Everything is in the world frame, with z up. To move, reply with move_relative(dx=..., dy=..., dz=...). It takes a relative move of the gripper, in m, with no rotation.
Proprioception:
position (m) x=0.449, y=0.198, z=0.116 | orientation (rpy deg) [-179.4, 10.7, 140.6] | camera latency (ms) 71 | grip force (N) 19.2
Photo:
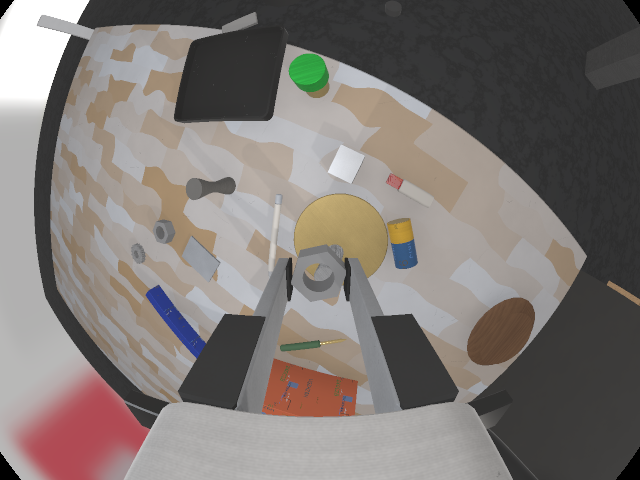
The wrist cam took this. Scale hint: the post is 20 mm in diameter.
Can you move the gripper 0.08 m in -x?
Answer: move_relative(dx=-0.080, dy=0.000, dz=0.000)
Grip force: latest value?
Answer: 19.2 N
